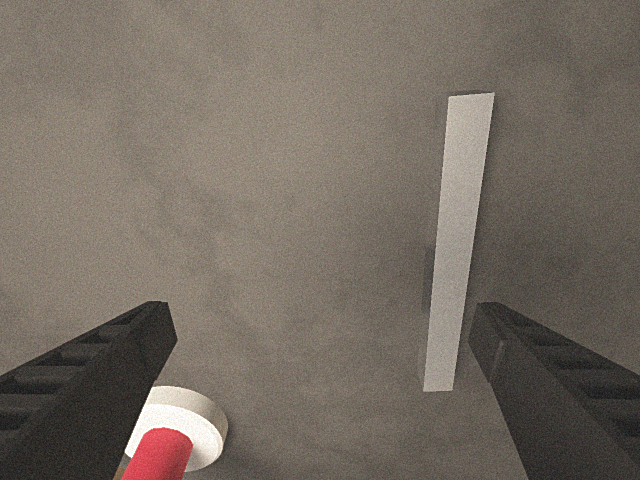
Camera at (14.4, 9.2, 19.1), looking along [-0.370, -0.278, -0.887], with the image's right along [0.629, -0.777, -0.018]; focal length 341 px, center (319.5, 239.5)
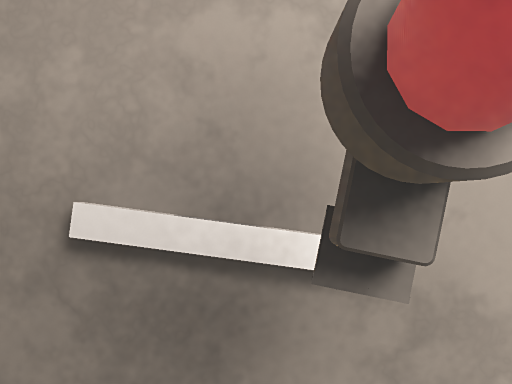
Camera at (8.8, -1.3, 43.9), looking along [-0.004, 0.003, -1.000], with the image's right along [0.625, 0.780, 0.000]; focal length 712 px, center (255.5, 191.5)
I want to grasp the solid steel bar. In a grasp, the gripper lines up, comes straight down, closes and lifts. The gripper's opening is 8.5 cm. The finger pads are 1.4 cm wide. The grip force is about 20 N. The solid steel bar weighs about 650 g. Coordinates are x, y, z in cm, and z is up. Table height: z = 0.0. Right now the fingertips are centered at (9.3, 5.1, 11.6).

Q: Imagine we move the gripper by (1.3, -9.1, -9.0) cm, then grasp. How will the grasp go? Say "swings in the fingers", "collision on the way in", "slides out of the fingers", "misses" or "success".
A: misses
